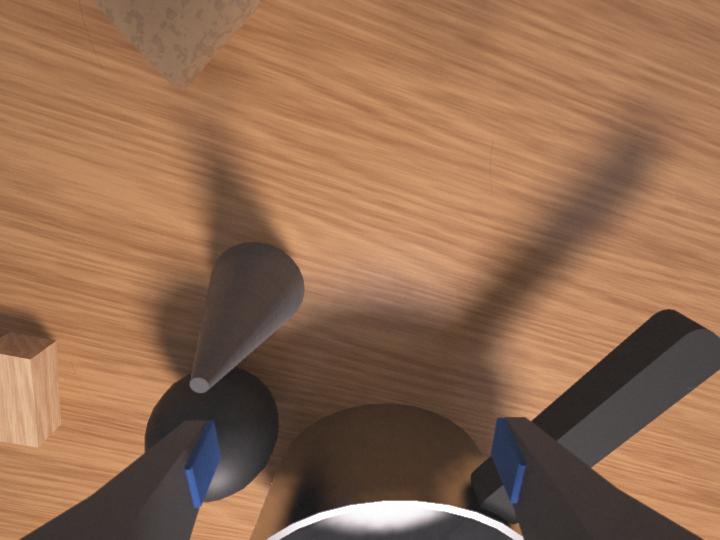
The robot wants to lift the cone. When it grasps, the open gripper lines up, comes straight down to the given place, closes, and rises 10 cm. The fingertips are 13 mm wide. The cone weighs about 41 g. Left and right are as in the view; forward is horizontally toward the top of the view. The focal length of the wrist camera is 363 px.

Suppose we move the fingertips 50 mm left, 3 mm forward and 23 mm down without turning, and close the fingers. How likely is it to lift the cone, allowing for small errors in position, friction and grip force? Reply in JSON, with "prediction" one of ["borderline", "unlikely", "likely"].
{"prediction": "likely"}
